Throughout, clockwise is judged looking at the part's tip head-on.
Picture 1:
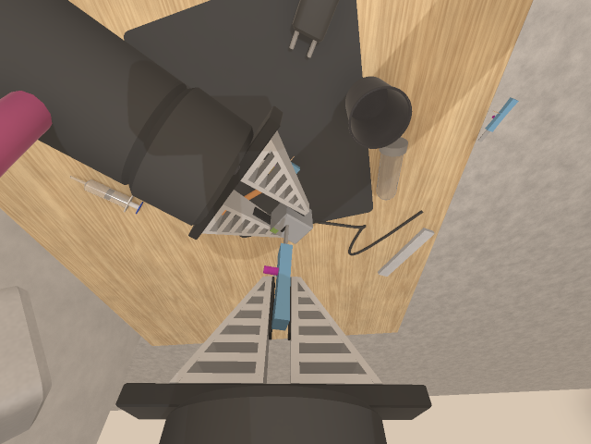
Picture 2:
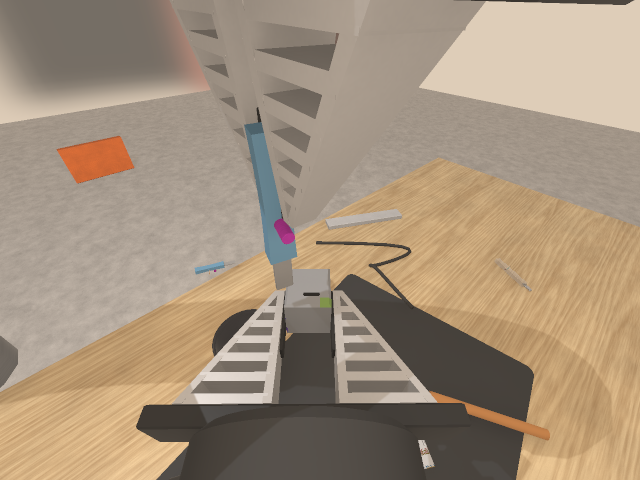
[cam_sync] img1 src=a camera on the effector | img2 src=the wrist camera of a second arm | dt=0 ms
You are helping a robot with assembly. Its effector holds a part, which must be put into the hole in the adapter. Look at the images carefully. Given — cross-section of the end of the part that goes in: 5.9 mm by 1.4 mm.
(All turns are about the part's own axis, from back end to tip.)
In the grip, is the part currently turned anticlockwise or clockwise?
anticlockwise

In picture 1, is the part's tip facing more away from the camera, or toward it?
away
